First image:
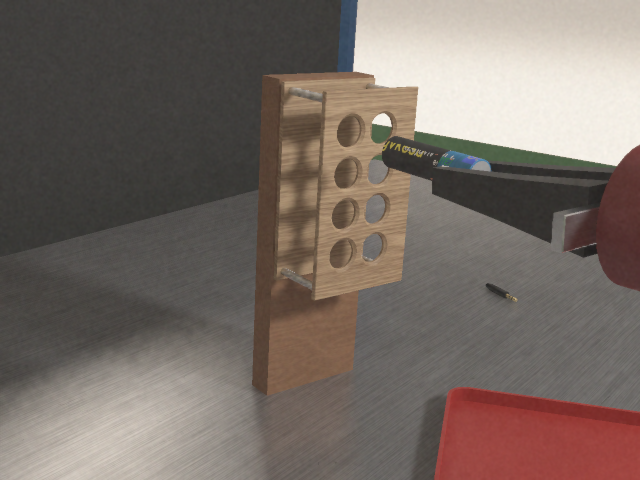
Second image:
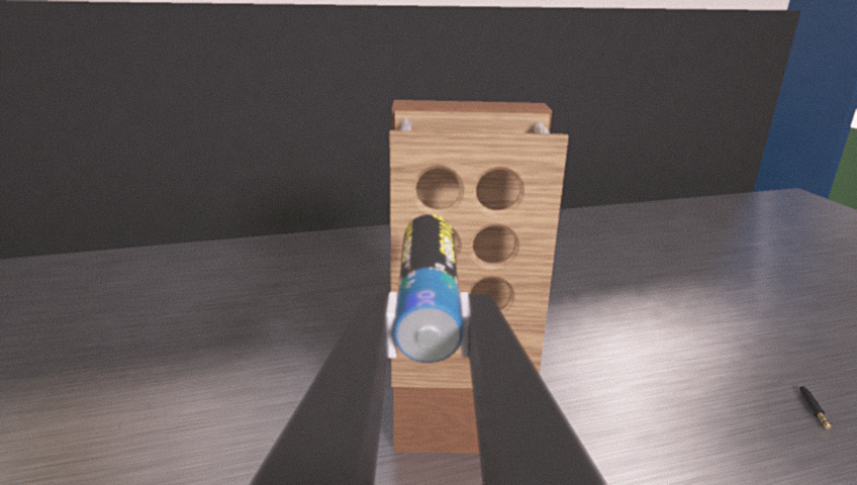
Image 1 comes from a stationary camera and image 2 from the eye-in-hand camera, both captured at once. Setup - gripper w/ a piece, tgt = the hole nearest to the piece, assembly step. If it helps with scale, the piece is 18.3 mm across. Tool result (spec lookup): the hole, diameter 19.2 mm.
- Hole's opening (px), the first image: (350, 132)
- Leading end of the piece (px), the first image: (393, 151)
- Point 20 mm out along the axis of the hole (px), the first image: (372, 138)
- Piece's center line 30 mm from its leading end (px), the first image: (431, 162)
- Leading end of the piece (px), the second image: (428, 237)
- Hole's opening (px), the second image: (437, 190)
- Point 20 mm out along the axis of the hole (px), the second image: (438, 207)
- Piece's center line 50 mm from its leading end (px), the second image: (428, 306)
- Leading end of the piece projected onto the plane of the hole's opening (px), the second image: (428, 197)
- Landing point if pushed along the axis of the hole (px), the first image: (345, 138)
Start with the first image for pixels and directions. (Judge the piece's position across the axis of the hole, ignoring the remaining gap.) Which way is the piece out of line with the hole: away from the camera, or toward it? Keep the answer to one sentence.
It is out of line toward the camera.
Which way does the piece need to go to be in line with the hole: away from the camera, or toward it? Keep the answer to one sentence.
It needs to go away from the camera.
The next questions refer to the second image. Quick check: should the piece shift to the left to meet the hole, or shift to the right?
It should shift to the right.
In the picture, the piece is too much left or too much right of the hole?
Too much left
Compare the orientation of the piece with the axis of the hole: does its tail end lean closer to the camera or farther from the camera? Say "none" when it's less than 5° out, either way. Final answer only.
none
